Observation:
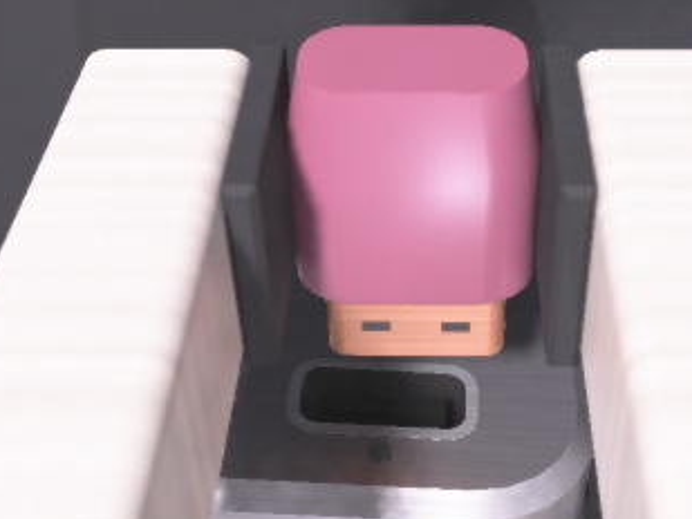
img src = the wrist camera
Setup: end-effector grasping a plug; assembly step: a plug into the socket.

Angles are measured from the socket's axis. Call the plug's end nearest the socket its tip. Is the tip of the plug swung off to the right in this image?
Yes.
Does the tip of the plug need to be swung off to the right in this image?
No.
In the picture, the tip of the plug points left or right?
right
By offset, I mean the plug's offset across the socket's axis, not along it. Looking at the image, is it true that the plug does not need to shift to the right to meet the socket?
Yes
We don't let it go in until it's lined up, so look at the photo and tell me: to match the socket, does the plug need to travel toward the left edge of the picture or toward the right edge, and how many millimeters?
Toward the left edge, 2.4 mm
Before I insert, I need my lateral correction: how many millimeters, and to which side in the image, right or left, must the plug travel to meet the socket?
2.4 mm, left
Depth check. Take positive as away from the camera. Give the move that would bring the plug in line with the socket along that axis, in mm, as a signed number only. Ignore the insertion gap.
+2.6
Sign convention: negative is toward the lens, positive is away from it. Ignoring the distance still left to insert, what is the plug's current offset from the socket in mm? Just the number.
-2.6
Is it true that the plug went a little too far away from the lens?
No
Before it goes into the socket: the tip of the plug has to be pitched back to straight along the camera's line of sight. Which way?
Toward the lens
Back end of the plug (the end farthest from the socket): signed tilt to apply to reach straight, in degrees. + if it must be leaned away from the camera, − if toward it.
5°
